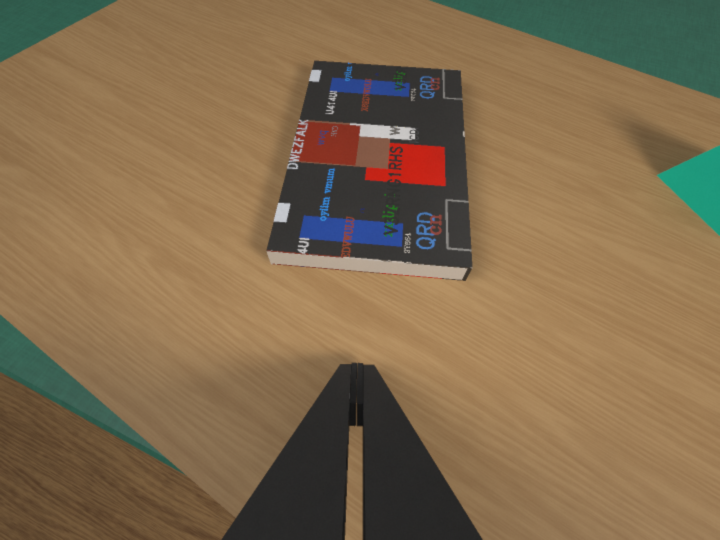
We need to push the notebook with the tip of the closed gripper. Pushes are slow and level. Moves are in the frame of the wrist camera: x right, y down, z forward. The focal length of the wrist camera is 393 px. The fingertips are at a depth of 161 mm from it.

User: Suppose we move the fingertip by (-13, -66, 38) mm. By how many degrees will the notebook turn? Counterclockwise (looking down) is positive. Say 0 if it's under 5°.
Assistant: -7

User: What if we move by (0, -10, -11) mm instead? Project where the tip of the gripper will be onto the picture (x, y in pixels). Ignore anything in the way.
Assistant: (356, 354)
